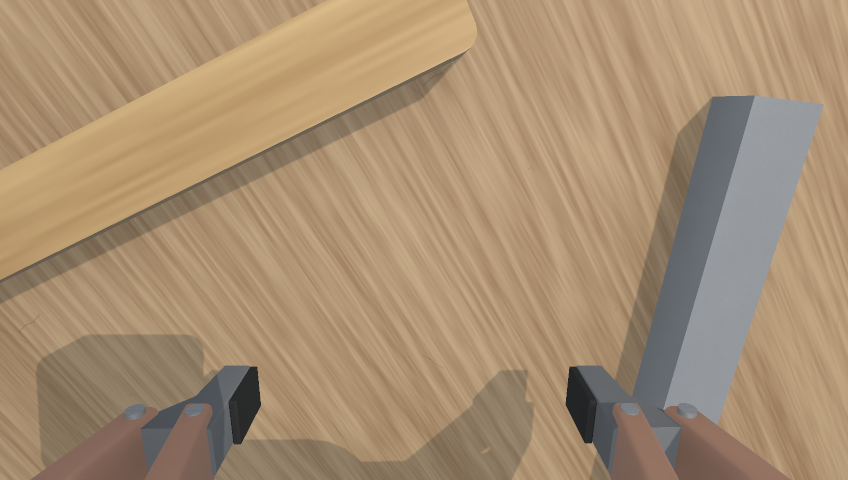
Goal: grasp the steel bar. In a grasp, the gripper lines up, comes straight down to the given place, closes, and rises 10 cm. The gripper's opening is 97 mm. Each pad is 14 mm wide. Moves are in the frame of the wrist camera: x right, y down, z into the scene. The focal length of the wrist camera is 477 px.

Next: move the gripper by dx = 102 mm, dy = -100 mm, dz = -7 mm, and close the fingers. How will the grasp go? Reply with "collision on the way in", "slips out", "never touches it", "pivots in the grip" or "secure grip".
never touches it

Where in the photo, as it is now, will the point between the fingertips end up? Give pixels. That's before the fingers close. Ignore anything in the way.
(750, 60)

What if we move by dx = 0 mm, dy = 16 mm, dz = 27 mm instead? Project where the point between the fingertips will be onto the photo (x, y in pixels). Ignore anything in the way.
(415, 407)

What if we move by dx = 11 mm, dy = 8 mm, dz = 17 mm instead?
(447, 392)
